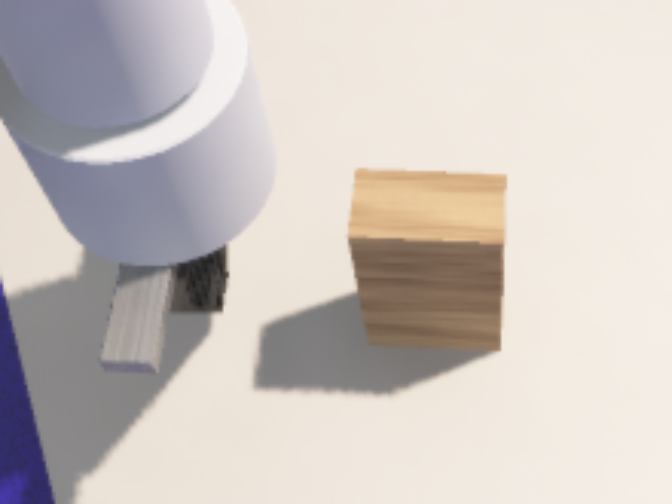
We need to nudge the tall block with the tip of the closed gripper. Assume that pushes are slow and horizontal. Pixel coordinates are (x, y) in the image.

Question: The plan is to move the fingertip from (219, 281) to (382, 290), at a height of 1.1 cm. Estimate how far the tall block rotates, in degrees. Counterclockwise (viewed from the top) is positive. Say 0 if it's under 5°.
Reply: 0
